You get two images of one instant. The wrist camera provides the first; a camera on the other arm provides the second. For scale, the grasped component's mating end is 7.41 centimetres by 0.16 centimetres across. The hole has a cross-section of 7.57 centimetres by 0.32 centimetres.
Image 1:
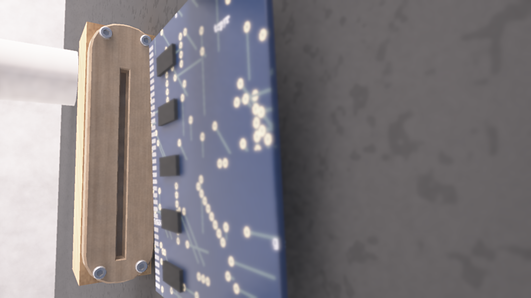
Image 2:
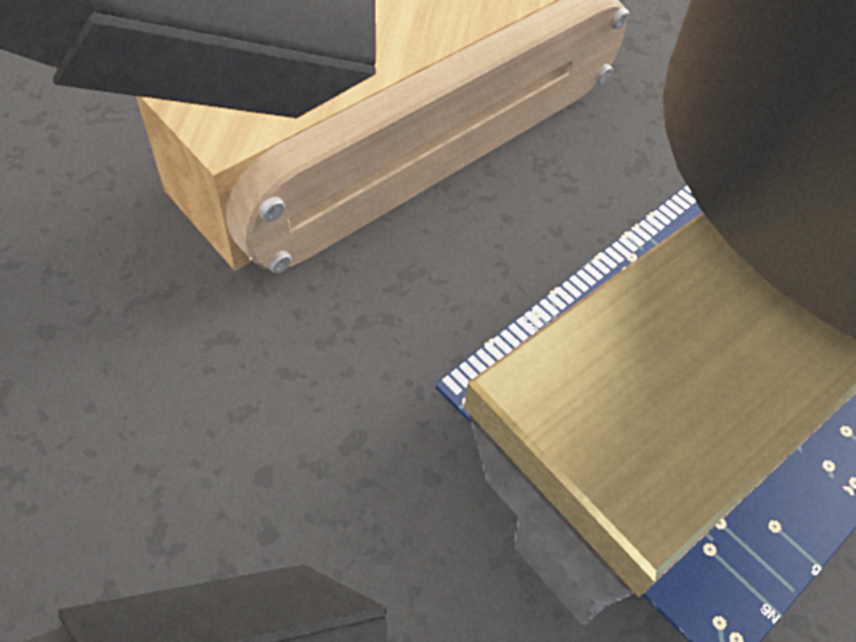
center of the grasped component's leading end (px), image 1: [154, 164]
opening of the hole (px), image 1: [123, 162]
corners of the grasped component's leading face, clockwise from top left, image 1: [149, 49], [154, 50], [160, 284], [155, 285]
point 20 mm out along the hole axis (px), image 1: [135, 162]
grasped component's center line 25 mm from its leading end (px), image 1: [186, 160]
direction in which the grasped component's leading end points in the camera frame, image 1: [-0.56, 0.08, 0.82]
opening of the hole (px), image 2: [442, 139]
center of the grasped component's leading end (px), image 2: [580, 269]
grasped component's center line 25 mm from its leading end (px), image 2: [685, 358]
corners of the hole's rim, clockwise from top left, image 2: [290, 219], [571, 62], [568, 73], [291, 230]
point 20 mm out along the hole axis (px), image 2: [509, 197]
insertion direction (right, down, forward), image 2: [-0.65, -0.66, 0.39]
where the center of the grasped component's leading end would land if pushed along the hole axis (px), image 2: [438, 144]
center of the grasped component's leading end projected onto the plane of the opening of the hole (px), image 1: [125, 165]

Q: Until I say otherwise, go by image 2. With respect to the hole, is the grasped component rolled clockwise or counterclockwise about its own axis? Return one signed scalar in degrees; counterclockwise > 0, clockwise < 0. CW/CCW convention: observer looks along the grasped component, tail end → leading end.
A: 2

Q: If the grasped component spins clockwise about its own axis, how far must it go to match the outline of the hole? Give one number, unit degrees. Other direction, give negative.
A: 2

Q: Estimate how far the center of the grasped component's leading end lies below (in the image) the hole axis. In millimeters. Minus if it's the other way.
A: 1

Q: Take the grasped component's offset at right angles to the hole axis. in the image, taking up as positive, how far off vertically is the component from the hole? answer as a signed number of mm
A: -1 mm

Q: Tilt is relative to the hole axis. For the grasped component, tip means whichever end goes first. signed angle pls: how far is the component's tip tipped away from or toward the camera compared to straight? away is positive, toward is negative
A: -2°
